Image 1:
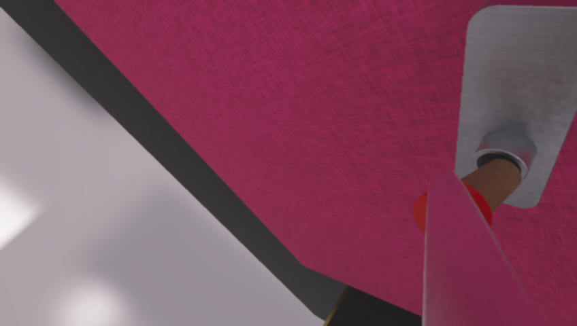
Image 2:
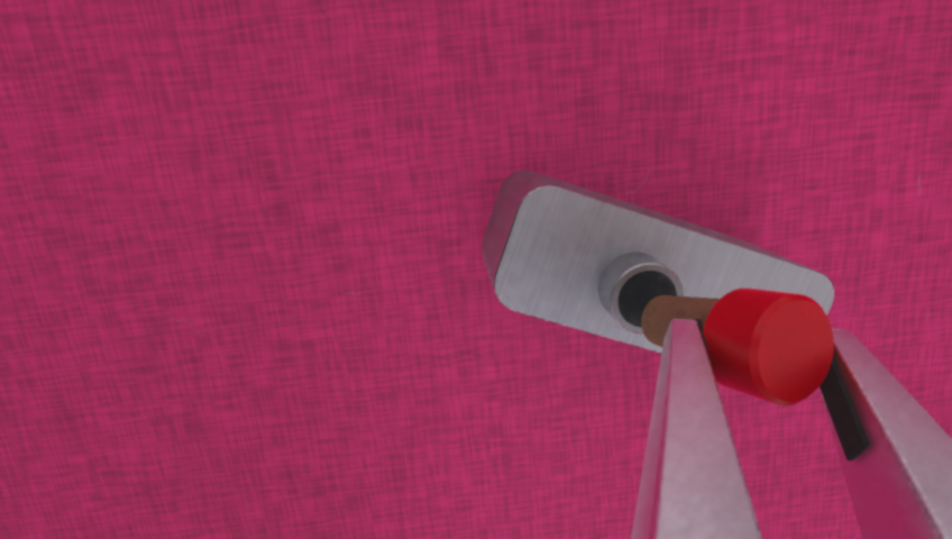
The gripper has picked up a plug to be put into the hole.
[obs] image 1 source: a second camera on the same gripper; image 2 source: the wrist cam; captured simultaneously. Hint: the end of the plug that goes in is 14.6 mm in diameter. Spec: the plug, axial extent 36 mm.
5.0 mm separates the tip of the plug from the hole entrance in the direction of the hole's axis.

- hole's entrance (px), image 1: (498, 167)
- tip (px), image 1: (503, 174)
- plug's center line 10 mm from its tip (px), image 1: (486, 187)
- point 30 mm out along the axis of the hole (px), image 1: (468, 230)
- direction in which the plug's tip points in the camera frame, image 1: [0.82, -0.44, 0.38]
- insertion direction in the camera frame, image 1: [0.59, -0.70, 0.40]
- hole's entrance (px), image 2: (647, 299)
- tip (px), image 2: (662, 320)
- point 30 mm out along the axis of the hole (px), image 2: (703, 348)
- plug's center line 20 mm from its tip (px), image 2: (726, 335)
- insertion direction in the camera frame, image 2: [-0.07, -0.27, 0.96]
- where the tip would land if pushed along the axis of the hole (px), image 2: (654, 313)
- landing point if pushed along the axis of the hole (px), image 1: (508, 164)
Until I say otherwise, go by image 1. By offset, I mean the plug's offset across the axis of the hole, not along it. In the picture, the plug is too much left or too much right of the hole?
Too much right
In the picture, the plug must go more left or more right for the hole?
More left
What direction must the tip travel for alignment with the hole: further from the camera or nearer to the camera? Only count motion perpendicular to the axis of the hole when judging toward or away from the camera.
further
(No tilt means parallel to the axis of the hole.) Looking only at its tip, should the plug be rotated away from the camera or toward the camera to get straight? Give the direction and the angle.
Toward the camera, 11°
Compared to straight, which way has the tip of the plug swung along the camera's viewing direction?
Away from the camera
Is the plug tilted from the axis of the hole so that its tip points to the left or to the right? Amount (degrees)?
17° right
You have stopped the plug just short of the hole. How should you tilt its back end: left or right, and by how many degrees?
Right, 17°
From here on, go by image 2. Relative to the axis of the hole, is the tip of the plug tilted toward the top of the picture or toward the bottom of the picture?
down
